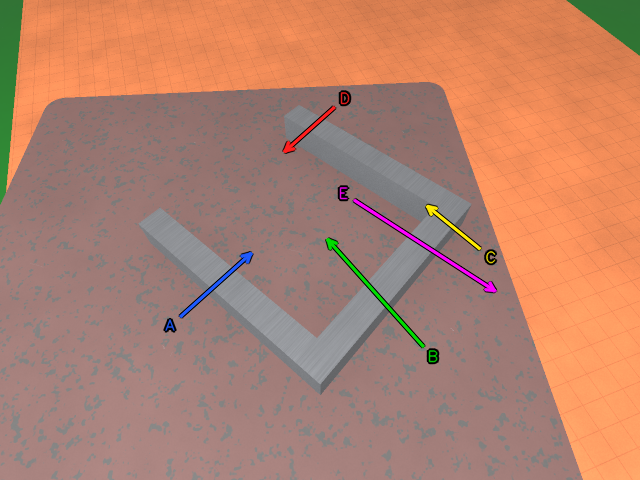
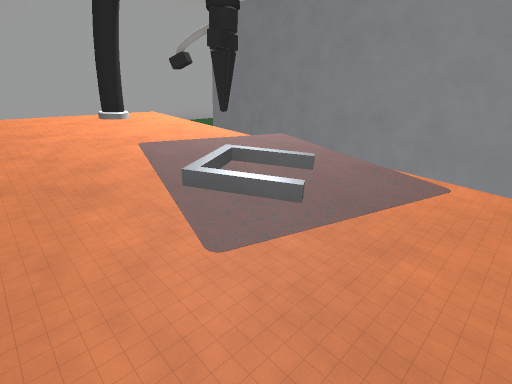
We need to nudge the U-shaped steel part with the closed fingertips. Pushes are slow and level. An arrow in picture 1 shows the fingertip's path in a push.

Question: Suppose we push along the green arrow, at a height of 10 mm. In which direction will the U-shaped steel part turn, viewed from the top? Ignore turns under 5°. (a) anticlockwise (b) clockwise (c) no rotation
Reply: c

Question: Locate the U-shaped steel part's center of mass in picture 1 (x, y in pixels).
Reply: (329, 239)
